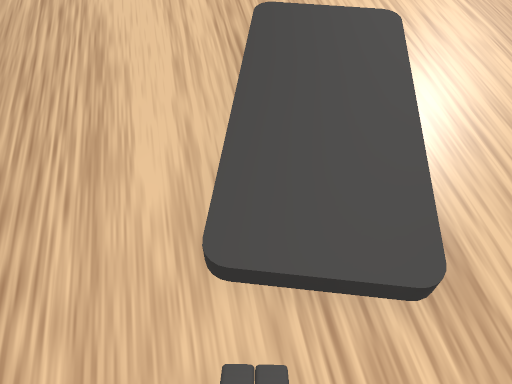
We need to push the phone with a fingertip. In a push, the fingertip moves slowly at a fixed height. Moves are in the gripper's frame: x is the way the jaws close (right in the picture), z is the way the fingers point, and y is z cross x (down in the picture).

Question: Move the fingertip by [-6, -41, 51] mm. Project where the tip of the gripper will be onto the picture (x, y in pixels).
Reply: [241, 182]

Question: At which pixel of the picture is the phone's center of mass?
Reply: [323, 112]

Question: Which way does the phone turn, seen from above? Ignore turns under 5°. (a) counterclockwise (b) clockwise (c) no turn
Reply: b
